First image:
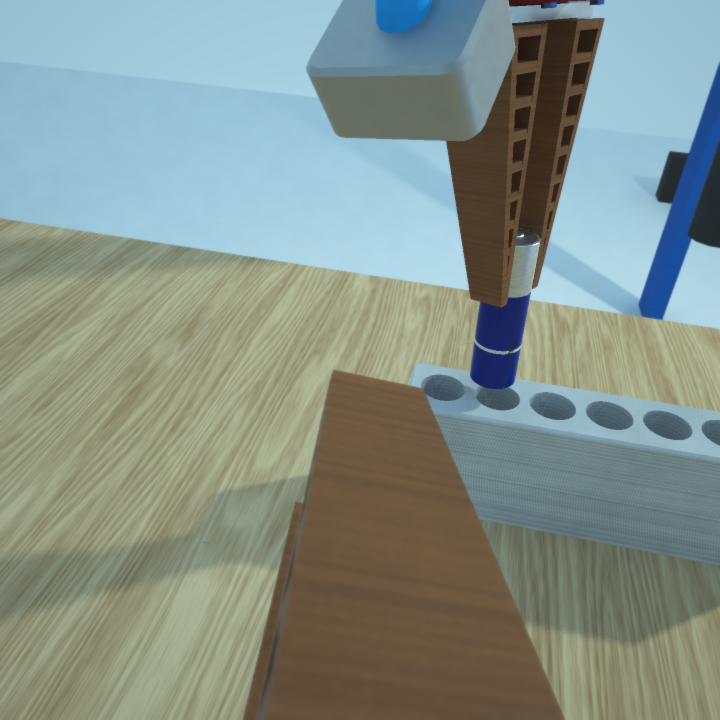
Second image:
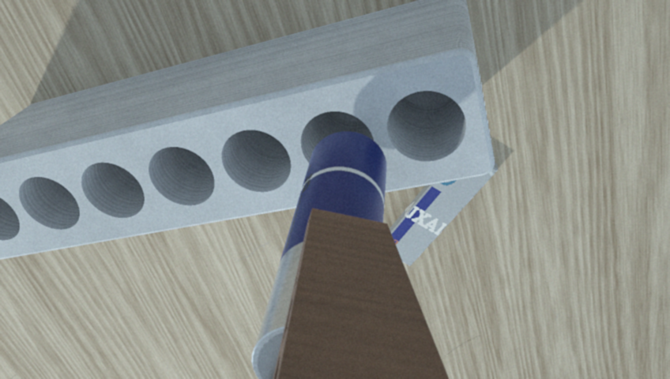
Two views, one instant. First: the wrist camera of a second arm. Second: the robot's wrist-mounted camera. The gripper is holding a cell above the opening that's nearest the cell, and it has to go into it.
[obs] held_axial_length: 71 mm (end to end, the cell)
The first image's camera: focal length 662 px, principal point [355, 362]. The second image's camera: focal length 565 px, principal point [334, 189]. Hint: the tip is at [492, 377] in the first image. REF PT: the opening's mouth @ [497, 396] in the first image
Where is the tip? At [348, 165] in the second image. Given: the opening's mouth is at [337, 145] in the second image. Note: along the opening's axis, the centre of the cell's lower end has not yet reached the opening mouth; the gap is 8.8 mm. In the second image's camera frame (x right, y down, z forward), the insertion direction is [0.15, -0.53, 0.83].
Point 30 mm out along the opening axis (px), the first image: [509, 342]
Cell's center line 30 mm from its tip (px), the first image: [501, 321]
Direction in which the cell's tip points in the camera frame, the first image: [-0.02, 0.84, 0.54]
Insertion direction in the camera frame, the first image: [-0.06, 0.83, 0.55]
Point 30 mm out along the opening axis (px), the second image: [318, 203]
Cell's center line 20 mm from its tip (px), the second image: [341, 205]
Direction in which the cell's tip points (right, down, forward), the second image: [0.11, -0.54, 0.84]
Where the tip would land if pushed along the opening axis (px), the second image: [352, 149]
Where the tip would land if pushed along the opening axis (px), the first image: [489, 392]

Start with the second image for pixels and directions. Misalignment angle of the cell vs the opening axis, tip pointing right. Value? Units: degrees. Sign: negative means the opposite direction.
-2
